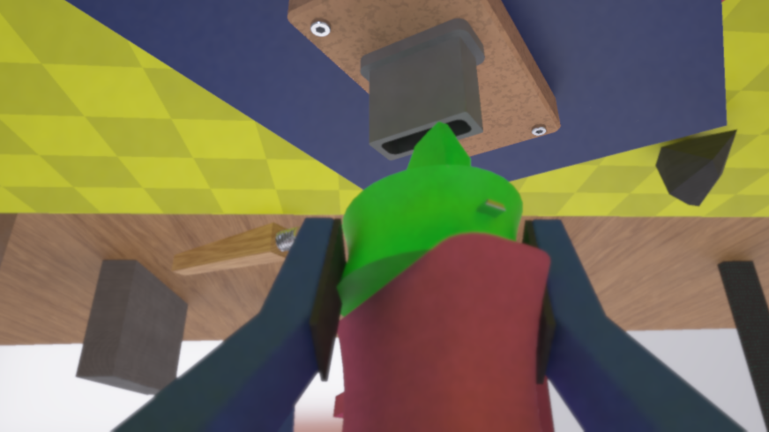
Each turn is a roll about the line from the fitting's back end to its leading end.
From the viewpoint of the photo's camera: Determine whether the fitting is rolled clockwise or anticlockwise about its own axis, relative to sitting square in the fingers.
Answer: clockwise
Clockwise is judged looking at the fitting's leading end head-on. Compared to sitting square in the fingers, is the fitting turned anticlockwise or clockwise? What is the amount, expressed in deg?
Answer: anticlockwise, 30.9°
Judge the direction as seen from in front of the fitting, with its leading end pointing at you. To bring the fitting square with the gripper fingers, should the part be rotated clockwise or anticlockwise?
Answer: clockwise
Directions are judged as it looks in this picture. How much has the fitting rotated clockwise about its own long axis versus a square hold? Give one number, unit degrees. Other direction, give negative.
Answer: 30.9
